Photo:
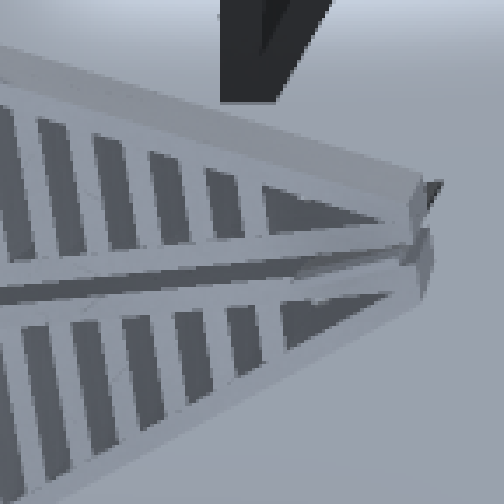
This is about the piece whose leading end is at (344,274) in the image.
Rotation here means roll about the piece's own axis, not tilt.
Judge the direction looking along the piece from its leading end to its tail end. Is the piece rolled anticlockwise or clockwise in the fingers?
Anticlockwise

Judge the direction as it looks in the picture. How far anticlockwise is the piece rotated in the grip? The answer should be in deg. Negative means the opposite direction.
8
